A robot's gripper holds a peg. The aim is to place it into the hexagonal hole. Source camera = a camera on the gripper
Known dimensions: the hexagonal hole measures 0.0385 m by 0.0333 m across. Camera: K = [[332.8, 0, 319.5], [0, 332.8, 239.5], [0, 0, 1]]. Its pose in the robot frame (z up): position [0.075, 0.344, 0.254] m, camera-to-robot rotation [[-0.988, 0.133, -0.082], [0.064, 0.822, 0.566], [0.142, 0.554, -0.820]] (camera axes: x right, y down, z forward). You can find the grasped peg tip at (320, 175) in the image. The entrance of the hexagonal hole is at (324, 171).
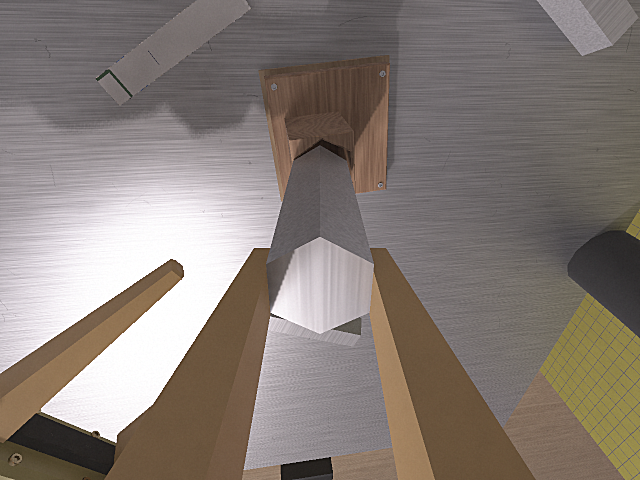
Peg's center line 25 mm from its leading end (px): (320, 190)
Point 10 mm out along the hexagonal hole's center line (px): (327, 177)
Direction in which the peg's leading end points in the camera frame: [0.00, -0.48, 0.88]
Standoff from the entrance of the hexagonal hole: 0.0033 m
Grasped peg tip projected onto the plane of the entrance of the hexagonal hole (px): (319, 173)
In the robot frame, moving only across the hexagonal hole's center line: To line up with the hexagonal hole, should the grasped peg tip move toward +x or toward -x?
-x
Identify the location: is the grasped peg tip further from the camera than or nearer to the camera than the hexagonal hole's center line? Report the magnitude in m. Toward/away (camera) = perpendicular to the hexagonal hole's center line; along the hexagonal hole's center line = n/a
0.0003 m further
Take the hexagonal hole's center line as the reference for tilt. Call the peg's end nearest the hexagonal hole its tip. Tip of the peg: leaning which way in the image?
Right
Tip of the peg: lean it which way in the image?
Left
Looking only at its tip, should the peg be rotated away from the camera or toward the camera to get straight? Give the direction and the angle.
Toward the camera, 8°
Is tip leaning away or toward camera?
away
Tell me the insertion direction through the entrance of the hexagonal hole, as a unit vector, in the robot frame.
[0.00, 0.00, -1.00]
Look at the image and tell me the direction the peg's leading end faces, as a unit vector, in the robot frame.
[-0.13, 0.11, -0.99]
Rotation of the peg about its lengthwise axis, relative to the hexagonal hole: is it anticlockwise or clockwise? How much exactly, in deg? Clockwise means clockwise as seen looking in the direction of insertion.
5° clockwise
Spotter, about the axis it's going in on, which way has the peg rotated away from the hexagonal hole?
Clockwise
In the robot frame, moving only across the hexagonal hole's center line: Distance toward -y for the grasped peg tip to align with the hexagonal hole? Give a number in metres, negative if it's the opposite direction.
0.0013
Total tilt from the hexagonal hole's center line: 10°
